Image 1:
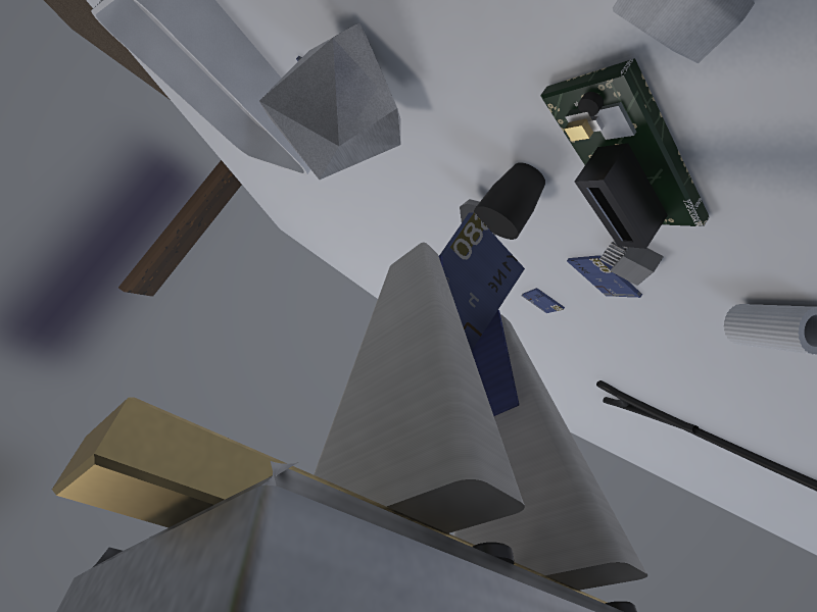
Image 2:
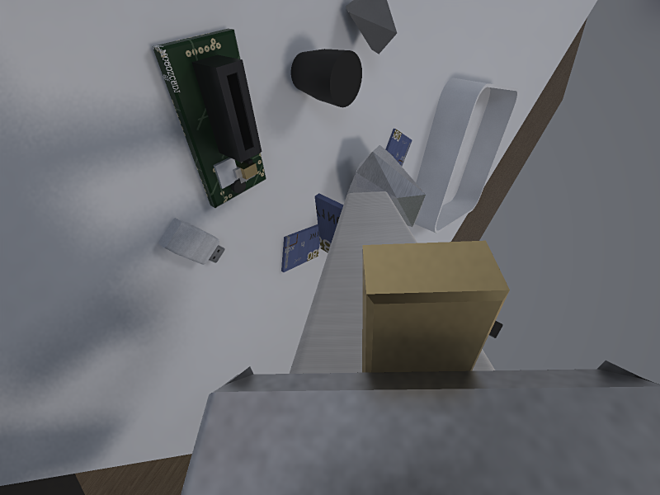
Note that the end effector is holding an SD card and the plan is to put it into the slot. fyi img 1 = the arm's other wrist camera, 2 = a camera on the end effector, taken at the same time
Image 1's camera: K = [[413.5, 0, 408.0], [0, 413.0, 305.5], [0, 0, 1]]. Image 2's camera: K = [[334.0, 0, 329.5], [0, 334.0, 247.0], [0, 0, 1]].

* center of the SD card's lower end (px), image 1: (498, 241)
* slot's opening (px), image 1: (611, 216)
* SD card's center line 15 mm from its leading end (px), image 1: (468, 286)
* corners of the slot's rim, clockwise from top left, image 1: (587, 188), (598, 188), (632, 241), (622, 240)
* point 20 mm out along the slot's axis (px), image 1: (577, 266)
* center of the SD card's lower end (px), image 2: (319, 222)
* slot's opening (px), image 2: (241, 114)
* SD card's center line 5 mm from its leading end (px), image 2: (329, 228)
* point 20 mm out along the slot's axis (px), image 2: (280, 127)
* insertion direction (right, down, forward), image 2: [-0.75, -0.41, 0.51]
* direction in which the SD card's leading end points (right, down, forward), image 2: [-0.74, -0.43, 0.53]
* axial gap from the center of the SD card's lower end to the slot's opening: 34 mm
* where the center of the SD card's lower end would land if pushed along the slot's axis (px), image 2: (257, 191)
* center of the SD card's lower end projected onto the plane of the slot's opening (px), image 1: (566, 143)
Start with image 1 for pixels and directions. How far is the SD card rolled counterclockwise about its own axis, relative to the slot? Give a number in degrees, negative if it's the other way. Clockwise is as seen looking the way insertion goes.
1
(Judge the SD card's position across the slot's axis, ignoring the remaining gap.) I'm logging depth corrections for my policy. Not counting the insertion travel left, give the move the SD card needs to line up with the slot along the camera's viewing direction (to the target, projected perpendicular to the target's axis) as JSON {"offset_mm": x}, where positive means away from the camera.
{"offset_mm": 21}
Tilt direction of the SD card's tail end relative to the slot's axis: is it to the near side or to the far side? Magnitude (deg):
1 degree to the near side
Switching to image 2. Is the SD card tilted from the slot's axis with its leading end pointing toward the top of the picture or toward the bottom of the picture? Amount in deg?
1 degree up
